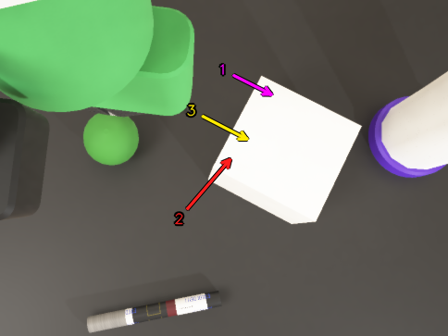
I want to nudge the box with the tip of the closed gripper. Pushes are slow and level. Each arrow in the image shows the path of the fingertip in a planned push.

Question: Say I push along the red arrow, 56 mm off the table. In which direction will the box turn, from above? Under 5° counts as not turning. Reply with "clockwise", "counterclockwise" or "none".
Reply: clockwise
